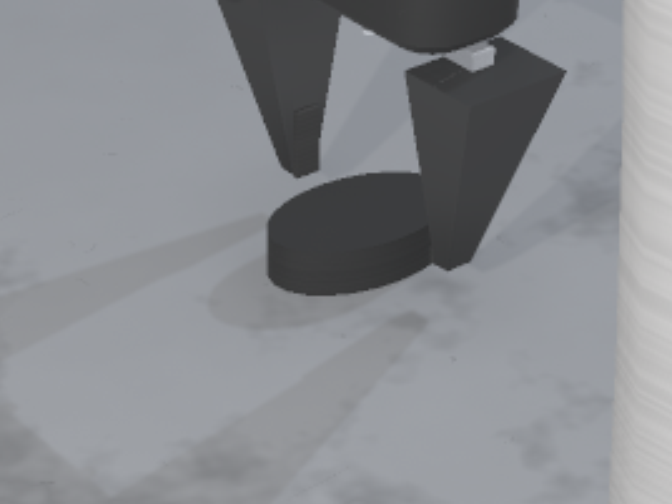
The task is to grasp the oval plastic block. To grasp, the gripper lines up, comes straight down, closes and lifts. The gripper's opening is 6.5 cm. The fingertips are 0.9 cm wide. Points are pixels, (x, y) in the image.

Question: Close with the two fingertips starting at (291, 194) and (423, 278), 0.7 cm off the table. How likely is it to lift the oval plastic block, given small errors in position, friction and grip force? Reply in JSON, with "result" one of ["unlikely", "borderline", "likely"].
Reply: {"result": "likely"}
